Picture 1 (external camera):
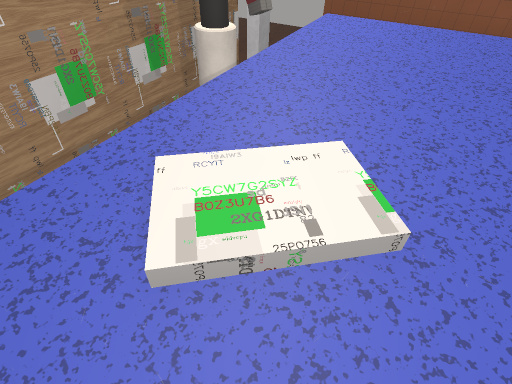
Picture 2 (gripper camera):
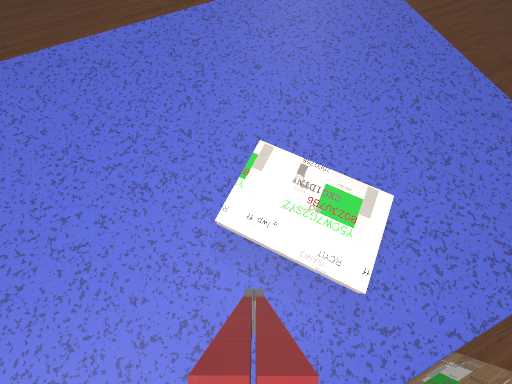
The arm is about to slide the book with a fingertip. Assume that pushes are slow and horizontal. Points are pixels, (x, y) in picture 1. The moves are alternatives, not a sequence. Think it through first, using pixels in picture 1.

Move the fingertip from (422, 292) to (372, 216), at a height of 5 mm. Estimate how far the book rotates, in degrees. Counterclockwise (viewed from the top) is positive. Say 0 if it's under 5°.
Center of mass: (266, 198)
Looking along the push, its line passes 84 mm right of the center of mass.
Pushing on the right turns it counterclockwise.
Answer: 20

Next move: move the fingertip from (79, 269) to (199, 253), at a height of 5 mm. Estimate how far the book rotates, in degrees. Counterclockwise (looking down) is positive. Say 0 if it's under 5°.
Center of mass: (266, 198)
Looking along the push, its line passes 43 mm right of the center of mass.
Pushing on the right turns it counterclockwise.
Answer: 10

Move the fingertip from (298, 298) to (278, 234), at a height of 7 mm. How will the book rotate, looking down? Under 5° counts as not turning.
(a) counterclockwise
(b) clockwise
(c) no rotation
Center of mass: (266, 198)
Looking along the push, its line passes 1 mm right of the center of mass.
That leaves almost no lever to turn it.
Answer: c

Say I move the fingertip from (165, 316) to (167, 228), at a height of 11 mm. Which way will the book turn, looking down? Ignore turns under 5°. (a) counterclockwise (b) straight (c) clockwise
Center of mass: (266, 198)
Looking along the push, its line passes 81 mm left of the center of mass.
Pushing on the left turns it clockwise.
Answer: c

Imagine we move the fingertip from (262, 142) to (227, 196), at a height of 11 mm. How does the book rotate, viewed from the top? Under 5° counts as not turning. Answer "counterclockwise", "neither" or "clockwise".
Center of mass: (266, 198)
Looking along the push, its line passes 32 mm right of the center of mass.
Pushing on the right turns it counterclockwise.
Answer: counterclockwise

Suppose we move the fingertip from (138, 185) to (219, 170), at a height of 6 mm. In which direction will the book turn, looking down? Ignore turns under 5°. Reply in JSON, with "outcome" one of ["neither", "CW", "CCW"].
Center of mass: (266, 198)
Looking along the push, its line passes 55 mm left of the center of mass.
Pushing on the left turns it clockwise.
Answer: {"outcome": "CW"}
